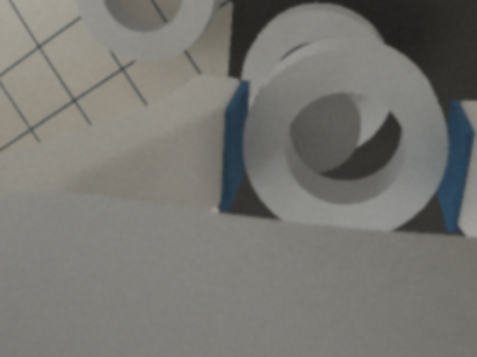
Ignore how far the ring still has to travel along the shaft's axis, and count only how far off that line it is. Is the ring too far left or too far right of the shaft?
right
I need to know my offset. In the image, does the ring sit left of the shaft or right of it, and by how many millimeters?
Right of it, 7 mm
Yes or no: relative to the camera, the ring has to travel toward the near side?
No
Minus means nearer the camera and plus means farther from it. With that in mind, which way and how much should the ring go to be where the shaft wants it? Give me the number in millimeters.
+1 mm
